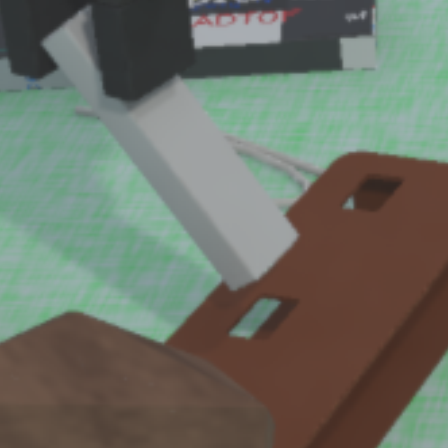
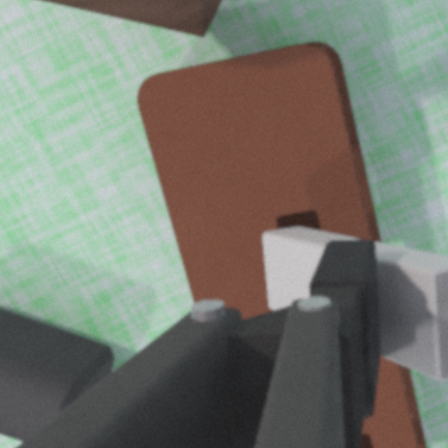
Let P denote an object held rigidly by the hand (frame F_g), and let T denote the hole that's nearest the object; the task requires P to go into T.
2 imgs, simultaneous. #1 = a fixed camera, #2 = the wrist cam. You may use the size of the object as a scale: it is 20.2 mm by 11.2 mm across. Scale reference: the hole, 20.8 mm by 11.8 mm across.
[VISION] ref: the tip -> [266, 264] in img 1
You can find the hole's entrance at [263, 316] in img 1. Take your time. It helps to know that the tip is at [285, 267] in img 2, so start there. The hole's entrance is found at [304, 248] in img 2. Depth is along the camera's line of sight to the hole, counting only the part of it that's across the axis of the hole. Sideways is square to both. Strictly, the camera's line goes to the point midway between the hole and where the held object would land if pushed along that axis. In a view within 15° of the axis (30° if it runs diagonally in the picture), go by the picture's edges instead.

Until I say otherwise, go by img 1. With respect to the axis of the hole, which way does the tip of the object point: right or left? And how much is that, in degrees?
30° right
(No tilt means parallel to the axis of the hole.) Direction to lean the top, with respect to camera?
Toward the camera.
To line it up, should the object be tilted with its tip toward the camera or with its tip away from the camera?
Tilt it 18° with its tip away from the camera.
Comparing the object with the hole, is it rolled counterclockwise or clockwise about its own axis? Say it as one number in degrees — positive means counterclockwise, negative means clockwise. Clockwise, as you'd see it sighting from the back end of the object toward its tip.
-10
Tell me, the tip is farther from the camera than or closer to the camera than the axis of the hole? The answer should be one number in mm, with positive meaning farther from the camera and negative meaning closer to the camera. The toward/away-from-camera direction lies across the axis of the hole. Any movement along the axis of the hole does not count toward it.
-1.4
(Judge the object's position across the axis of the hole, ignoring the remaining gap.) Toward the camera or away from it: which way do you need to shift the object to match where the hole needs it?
Away
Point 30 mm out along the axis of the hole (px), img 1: [251, 211]
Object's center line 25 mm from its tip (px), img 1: [205, 184]
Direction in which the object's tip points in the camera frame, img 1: [0.57, 0.77, 0.27]
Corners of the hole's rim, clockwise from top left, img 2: [274, 217], [316, 208], [333, 279], [292, 287]
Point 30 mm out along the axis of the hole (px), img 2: [286, 283]
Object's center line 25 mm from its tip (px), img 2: [329, 281]
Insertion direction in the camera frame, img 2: [0.00, -0.24, 0.97]
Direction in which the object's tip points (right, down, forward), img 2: [-0.56, -0.07, 0.83]
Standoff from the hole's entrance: 15.6 mm
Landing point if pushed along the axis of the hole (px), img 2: [294, 250]
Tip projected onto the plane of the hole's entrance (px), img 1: [273, 318]
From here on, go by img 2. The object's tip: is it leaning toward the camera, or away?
away
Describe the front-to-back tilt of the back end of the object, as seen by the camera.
Leaning toward the camera
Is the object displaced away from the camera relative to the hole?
Yes
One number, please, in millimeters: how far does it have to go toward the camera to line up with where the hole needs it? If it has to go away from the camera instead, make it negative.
+1.7 mm
